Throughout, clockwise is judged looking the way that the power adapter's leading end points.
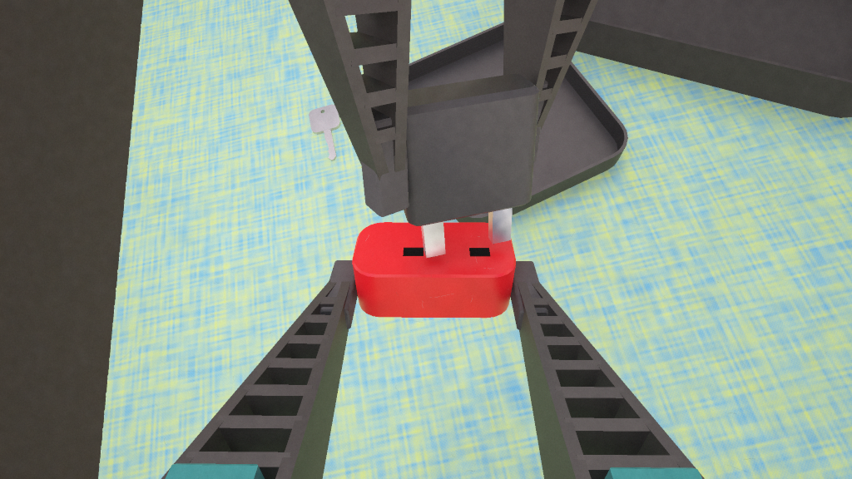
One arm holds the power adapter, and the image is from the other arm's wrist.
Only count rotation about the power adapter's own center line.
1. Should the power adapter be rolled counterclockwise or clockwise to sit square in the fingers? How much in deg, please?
Counterclockwise, 22 degrees
